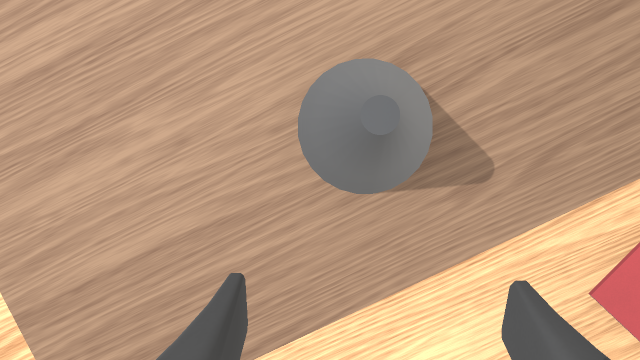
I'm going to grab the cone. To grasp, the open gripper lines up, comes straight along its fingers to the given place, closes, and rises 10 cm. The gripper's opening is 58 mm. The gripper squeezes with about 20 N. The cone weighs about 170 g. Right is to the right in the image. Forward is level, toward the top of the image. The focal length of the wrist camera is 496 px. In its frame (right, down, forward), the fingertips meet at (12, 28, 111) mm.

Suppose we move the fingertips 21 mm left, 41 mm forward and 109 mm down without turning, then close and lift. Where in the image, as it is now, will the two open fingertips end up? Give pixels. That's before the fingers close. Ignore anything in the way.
(241, 134) and (372, 137)

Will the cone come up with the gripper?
No.

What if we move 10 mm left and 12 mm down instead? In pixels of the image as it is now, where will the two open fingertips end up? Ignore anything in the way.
(216, 286) and (449, 292)

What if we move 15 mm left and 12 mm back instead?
(179, 350) and (435, 358)
